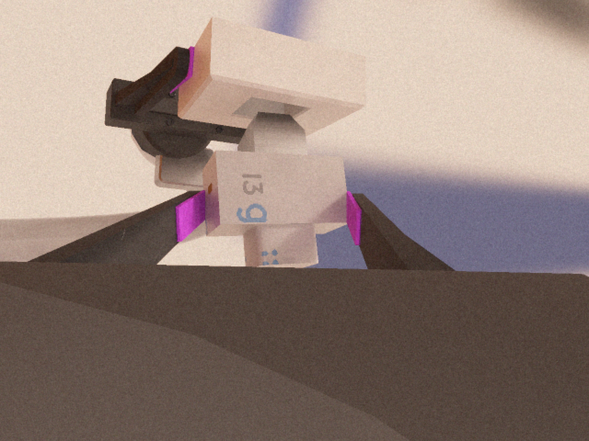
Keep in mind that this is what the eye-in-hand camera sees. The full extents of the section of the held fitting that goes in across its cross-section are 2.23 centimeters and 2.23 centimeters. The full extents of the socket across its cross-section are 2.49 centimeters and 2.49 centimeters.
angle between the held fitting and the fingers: 67°
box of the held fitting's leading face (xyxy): [248, 111, 289, 127]
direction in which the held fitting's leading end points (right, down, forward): [-0.09, -0.98, 0.19]
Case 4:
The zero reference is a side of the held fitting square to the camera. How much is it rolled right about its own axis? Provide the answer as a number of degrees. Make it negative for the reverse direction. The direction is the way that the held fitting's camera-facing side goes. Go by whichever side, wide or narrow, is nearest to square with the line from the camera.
22
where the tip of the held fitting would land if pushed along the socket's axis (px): (268,112)
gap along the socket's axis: 3.4 mm
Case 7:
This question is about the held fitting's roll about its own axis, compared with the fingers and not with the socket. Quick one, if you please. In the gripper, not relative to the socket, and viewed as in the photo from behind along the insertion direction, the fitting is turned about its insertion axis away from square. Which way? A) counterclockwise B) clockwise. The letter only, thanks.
B
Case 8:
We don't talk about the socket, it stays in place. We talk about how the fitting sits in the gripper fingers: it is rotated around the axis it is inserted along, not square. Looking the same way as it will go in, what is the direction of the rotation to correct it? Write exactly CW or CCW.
CCW
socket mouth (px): (269,112)
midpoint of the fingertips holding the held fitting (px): (276,204)
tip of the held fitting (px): (268,120)
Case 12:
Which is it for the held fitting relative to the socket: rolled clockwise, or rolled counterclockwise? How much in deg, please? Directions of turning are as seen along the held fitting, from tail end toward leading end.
3° counterclockwise
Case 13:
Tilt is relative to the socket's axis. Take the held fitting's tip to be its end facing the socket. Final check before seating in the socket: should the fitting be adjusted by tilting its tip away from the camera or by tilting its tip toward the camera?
It should be adjusted by tilting its tip 7° toward the camera.
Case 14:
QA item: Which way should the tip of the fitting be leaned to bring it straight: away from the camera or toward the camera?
The tip should be leaned 7° toward the camera.
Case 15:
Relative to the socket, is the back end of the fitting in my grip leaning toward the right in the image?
Yes
